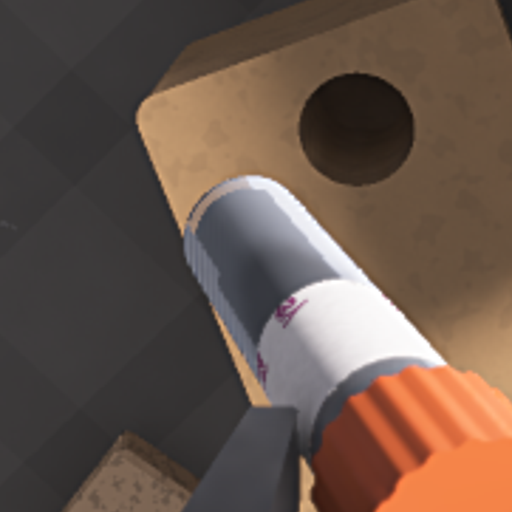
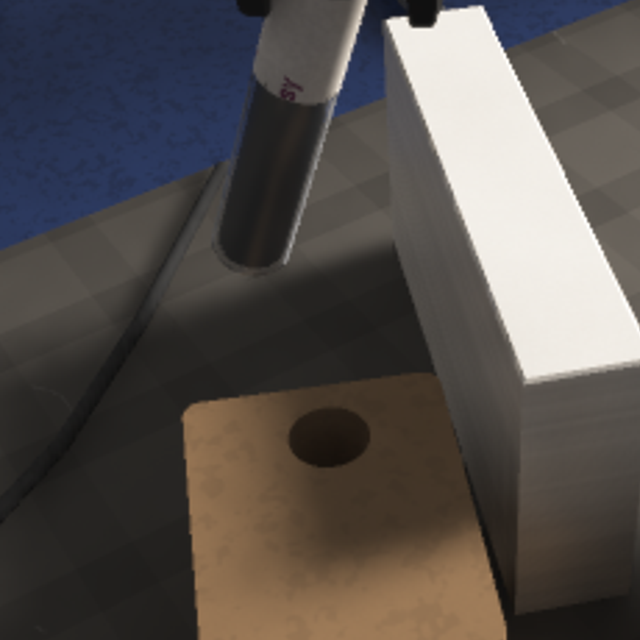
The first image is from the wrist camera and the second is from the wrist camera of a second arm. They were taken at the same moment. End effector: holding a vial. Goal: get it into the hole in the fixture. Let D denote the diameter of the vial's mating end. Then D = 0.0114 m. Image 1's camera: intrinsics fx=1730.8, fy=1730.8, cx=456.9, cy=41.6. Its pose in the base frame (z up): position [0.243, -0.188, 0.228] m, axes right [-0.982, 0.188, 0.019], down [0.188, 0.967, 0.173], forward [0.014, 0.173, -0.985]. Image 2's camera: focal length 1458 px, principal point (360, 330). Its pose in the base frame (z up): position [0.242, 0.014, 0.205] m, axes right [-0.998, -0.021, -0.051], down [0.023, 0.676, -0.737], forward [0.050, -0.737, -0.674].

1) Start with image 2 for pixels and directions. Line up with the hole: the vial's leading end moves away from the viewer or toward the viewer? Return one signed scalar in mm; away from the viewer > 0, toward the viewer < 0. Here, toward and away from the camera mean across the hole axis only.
-1.9
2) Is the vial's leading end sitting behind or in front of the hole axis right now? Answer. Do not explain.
Behind
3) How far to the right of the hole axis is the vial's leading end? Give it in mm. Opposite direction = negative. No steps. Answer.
-8.9
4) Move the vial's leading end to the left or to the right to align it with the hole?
Right
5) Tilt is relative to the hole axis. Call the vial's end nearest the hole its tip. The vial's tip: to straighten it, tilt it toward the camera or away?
Toward, by 7°.
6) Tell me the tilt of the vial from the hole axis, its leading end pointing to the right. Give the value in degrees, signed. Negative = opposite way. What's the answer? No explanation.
-17
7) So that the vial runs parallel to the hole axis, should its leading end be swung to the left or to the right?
Right
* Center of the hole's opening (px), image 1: (356, 129)
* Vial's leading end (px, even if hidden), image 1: (243, 233)
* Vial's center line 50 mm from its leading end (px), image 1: (401, 448)
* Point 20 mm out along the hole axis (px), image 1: (349, 173)
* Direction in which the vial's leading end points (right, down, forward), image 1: [-0.32, -0.18, 0.93]
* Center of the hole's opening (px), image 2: (329, 436)
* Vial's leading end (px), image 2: (249, 250)
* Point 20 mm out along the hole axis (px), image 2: (320, 346)
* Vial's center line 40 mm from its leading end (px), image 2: (310, 25)
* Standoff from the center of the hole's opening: 38.5 mm
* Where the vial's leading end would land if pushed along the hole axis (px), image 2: (273, 434)
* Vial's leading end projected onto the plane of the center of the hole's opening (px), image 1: (277, 138)
